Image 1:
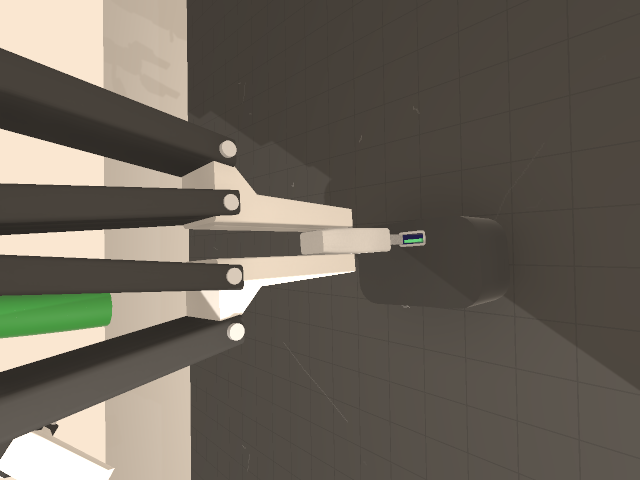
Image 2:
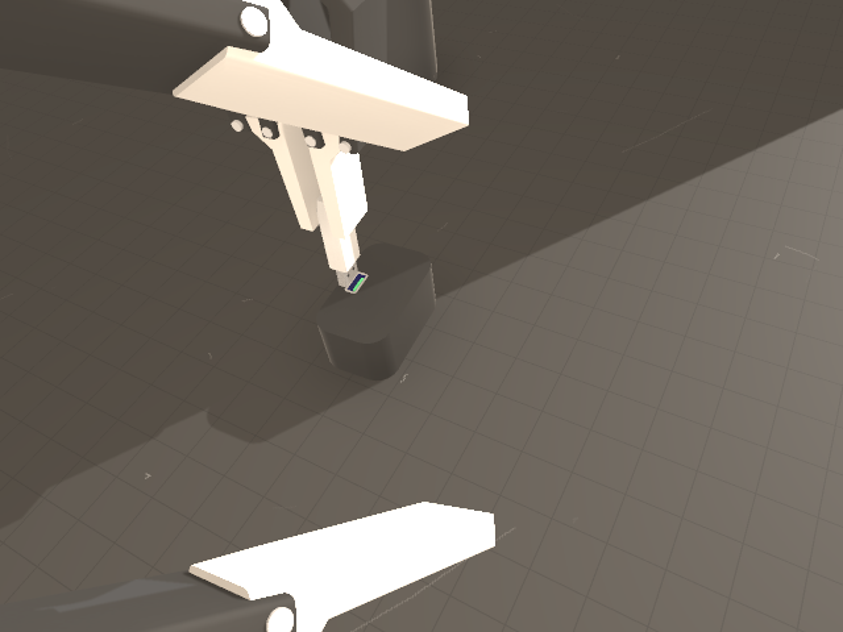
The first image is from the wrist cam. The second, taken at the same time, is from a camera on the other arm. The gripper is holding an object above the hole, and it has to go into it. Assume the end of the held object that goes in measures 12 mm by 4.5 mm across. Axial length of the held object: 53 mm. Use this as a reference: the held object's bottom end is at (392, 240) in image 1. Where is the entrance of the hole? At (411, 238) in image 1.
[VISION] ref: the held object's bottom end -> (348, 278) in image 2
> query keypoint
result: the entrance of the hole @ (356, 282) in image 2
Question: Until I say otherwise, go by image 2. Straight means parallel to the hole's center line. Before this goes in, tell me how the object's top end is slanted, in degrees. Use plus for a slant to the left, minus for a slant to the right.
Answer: -2°
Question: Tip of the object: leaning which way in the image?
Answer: Left
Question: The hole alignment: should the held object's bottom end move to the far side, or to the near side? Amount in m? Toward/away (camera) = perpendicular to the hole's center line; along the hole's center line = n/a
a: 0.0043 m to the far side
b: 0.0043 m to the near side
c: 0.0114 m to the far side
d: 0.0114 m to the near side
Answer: a
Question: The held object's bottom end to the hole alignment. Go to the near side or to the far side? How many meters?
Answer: 0.0043 m to the far side
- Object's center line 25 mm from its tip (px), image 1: (358, 241)
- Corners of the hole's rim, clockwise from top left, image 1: (400, 234), (422, 232), (423, 242), (401, 244)
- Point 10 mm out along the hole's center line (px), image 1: (399, 238)
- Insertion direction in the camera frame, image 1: [0.73, 0.00, 0.69]
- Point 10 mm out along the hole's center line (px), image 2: (353, 269)
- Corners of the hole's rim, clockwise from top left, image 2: (358, 273), (366, 275), (354, 292), (346, 289)
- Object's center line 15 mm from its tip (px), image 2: (344, 257)
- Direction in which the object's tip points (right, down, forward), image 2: [0.07, 0.67, 0.74]
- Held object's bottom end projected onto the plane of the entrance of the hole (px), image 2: (351, 289)
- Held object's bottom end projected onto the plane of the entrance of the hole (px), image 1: (402, 240)
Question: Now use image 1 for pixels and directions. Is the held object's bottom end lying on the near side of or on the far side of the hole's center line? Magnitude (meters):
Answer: 0.0054 m to the far side
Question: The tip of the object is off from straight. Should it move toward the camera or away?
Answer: toward
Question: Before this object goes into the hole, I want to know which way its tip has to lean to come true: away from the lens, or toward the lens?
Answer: Toward the lens
